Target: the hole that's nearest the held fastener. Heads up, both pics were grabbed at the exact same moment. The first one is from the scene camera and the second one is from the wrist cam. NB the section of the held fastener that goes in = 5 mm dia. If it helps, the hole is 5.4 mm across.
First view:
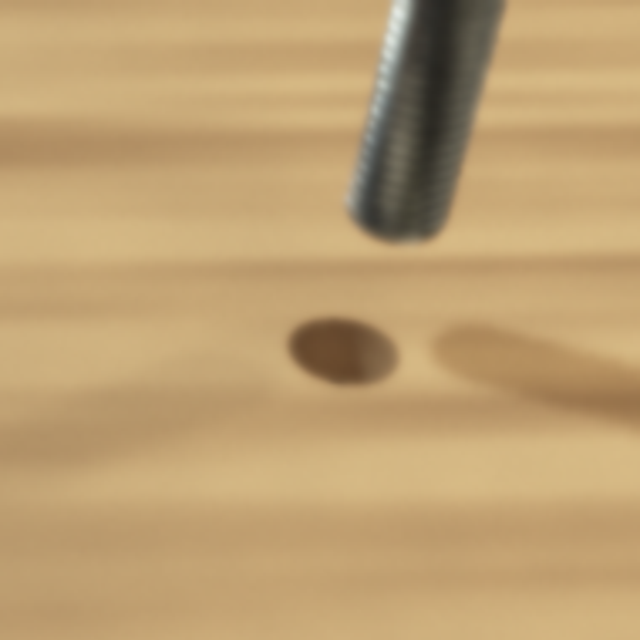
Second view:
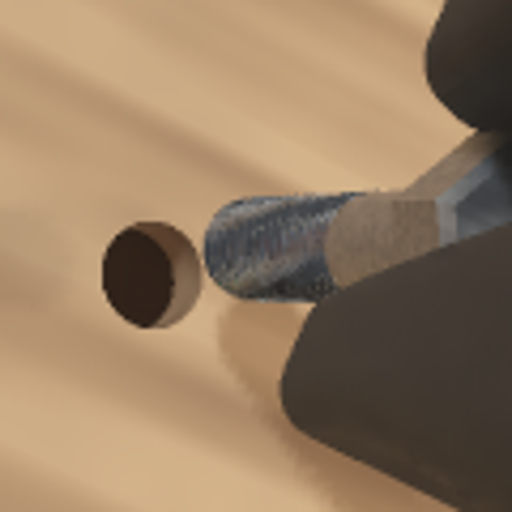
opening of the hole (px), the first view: [343, 351]
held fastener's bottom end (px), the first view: [395, 214]
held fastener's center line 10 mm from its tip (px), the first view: [439, 46]
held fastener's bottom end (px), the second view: [248, 249]
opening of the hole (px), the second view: [152, 275]
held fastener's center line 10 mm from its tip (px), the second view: [332, 248]
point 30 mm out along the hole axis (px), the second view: [437, 216]
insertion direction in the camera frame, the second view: [-0.44, 0.08, 0.89]
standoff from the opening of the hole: 7 mm
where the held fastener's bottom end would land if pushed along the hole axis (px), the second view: [193, 260]
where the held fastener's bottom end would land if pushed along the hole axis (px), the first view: [371, 330]

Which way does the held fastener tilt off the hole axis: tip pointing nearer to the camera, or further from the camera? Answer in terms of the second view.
further

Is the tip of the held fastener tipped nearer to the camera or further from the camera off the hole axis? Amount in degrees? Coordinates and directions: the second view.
3.2° further

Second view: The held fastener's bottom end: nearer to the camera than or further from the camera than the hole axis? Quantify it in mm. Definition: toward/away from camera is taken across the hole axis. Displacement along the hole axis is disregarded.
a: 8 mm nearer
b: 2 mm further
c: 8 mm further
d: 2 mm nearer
b
